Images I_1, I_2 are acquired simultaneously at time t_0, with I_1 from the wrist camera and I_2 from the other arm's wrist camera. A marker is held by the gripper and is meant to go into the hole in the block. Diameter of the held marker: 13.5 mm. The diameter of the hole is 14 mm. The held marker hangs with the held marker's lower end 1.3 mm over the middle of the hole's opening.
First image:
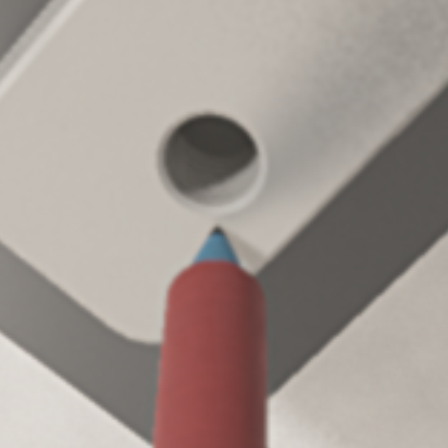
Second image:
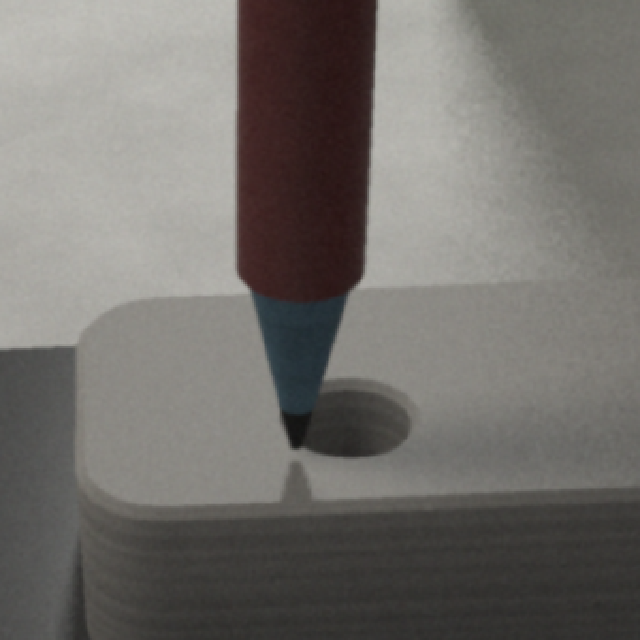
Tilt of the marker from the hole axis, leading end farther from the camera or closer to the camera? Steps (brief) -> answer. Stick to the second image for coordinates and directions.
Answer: If it were straight, the marker would be seen about 55° from end-on
It's seen about 53° from end-on
Its rear end leans 55 - 53 = 2° closer to the camera, so its leading end points farther from the camera
Final answer: farther
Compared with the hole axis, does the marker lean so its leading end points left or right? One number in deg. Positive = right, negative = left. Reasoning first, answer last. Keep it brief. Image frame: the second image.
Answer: Leading end at (295, 446)
50 mm back along its center line: (306, 37)
If it were straight, that would be at (296, 29)
The difference has a component of 10.1 px right
At about 10.28 px/mm, that's 10.1 / 10.28 = 1.0 mm
Its rear end leans asin(1.0 / 50) = 1° that way, so its leading end points left
Final answer: -1
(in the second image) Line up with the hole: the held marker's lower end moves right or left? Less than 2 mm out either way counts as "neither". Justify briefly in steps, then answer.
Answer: Leading end at (295, 446), hole at (349, 417)
Gap along the axis ≈ 1.3 mm
Pushed straight in, it lands at (295, 455)
Its miss has a component of 53.5 px left
Scale that way ≈ 8.88 px/mm
Offset = 53.5 / 8.88 = 6.0 mm
Final answer: right
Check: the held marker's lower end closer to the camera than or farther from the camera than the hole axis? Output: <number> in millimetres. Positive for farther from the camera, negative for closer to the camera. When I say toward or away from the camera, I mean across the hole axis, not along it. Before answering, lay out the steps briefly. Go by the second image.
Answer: The second image: leading end at (295, 446), hole at (349, 417)
The first image: leading end at (217, 229), hole at (211, 163)
Let g be the gap along the axis, d the offset away from the second image's camera, and s the offset to the right in the second image
s ≈ -6.0 mm
In the second image it looks -3.3 mm out along the axis: 0.82 g + 0.57 d + 0.01 s = -3.3
In the first image it looks 9.2 mm out along the axis: 0.38 g - 0.58 d - 0.72 s = 9.2
Solving: g = 1.3 mm, d = -7.6 mm
Final answer: -7.6
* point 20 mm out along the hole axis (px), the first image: (203, 221)
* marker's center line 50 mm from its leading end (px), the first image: (212, 407)
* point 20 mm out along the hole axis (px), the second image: (352, 265)
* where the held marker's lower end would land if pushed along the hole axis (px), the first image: (218, 226)
